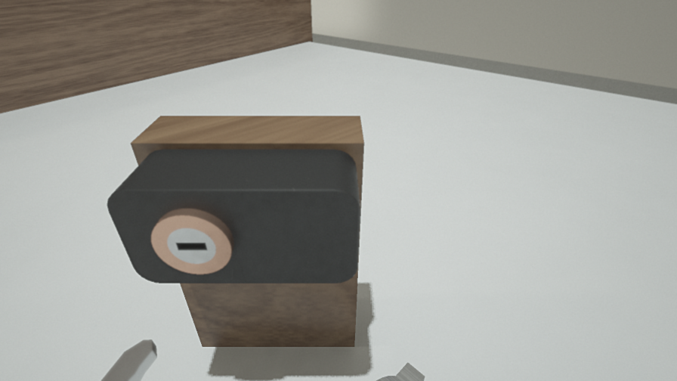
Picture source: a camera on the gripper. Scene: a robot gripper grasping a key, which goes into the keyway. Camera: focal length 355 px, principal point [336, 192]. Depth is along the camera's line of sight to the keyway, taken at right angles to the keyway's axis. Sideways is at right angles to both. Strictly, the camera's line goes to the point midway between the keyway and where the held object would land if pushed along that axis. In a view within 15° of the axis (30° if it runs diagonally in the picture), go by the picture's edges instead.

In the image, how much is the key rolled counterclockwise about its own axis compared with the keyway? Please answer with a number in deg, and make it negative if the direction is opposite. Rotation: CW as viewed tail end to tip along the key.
16
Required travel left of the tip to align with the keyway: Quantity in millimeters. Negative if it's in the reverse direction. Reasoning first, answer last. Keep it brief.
Tip at [149, 343], keyway at [191, 246]
Gap along the axis ≈ 30.1 mm
Pushed straight in, it lands at [194, 251]
Its miss has a component of 4.1 px right
Scale that way ≈ 3.54 px/mm
Offset = 4.1 / 3.54 = 1.2 mm
So: 1.2
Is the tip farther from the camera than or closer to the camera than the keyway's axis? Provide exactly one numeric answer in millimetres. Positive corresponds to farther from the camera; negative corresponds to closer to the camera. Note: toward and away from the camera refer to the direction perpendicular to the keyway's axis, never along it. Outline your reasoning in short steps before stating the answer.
Tip at [149, 343], keyway at [191, 246]
Gap along the axis ≈ 30.1 mm
Pushed straight in, it lands at [194, 251]
Its miss has a component of 3.4 px farther from the camera
Scale that way ≈ 2.42 px/mm
Offset = 3.4 / 2.42 = 1.4 mm
So: 1.4
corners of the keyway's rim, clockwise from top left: [175, 242], [205, 242], [207, 250], [178, 250]
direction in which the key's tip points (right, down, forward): [0.17, -0.46, 0.87]
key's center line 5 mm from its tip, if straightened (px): [139, 364]
